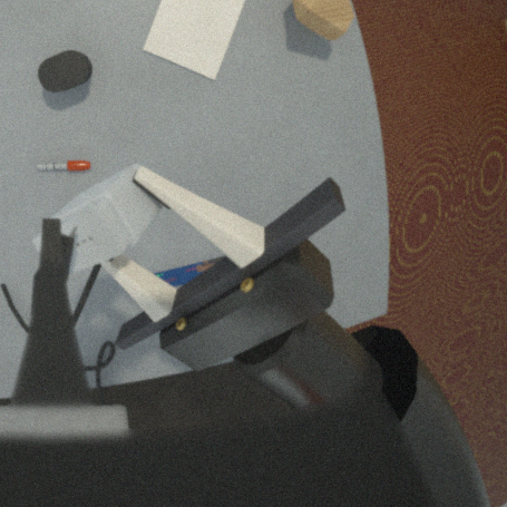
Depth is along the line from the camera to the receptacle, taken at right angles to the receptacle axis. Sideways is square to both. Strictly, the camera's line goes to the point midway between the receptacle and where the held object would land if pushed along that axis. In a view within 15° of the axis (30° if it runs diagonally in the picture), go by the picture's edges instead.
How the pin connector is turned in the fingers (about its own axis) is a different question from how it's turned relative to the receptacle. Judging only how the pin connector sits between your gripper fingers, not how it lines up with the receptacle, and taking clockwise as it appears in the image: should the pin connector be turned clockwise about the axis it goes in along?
No

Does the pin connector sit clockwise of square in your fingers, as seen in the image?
Yes

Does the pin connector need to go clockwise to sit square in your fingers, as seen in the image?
No

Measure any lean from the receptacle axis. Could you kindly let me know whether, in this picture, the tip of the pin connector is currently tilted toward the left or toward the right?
The tip is tilted toward the left.

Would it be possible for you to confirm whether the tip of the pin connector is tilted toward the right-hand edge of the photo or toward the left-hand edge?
It is tilted toward the left-hand edge.

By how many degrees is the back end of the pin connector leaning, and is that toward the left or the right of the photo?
9°, toward the right.

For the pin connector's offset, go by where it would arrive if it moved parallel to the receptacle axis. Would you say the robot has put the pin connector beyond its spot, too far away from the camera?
No

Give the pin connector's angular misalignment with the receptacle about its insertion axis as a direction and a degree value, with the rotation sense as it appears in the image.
anticlockwise 41 deg
